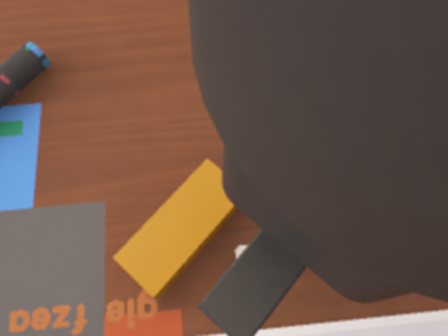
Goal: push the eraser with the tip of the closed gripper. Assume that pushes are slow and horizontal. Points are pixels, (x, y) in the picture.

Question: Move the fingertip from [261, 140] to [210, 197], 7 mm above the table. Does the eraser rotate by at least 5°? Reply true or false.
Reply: false
